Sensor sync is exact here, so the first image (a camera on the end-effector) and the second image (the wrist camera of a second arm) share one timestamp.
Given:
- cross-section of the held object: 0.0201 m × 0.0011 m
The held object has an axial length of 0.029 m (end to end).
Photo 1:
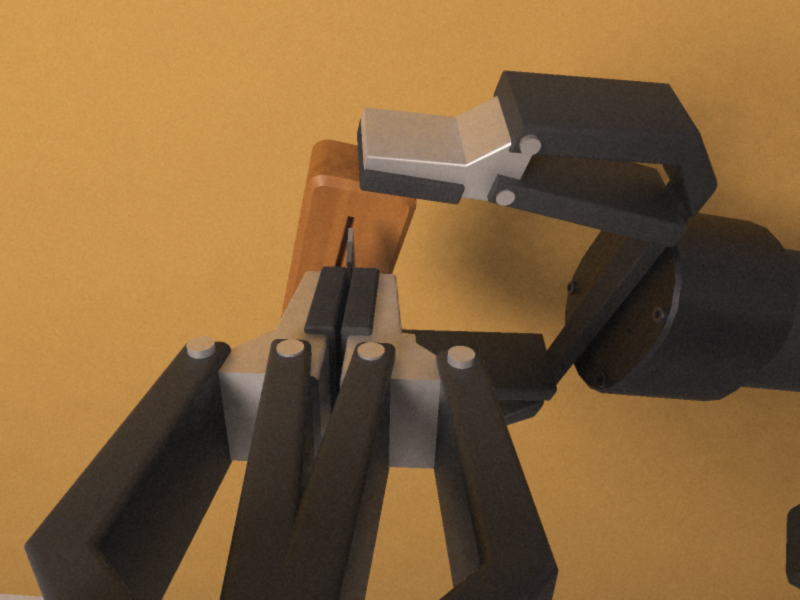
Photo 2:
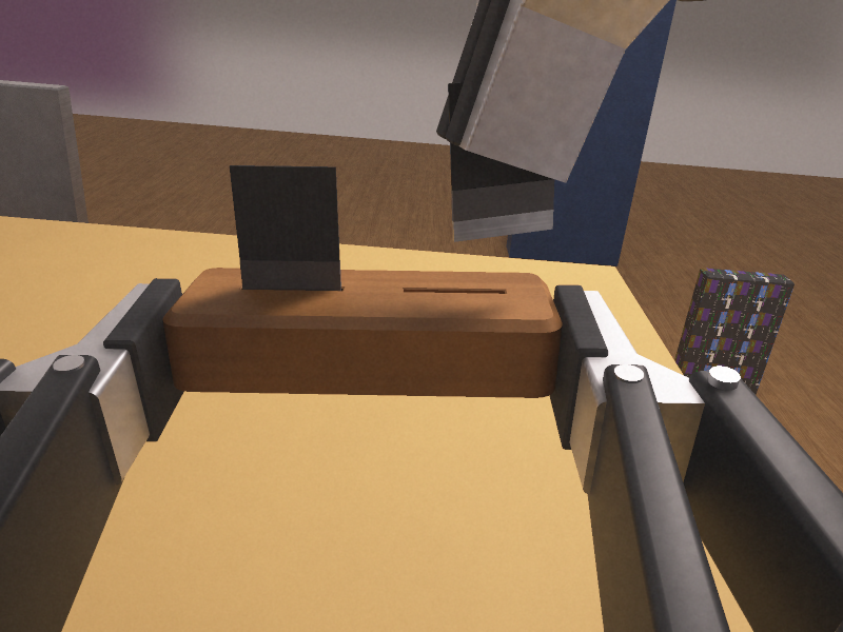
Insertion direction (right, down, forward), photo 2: [-0.01, 0.90, 0.43]
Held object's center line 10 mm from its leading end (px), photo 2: (503, 184)
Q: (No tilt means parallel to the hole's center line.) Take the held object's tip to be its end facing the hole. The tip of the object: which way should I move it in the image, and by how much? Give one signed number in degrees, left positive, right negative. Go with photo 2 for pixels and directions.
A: 4°
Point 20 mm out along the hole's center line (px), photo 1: (339, 305)
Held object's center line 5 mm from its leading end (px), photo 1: (352, 273)
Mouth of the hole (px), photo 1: (344, 246)
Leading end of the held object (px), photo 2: (503, 234)
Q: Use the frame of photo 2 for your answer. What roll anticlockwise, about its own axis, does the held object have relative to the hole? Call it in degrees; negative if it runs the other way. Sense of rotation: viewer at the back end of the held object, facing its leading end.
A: 14
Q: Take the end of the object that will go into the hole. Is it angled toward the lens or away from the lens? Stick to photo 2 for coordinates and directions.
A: Away from the lens
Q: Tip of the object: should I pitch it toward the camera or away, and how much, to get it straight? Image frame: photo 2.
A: Toward, 2°
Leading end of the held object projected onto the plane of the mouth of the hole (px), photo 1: (355, 222)
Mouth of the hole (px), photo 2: (454, 290)
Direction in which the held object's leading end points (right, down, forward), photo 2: [0.05, 0.89, 0.45]
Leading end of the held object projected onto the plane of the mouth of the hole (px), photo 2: (499, 293)
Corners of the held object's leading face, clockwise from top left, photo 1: (348, 228), (353, 228), (356, 284), (352, 284)
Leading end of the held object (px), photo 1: (352, 257)
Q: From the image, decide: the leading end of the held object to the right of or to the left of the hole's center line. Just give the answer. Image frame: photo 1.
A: Right
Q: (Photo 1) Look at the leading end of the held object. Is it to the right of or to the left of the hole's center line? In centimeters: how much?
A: Right, 0.24 cm
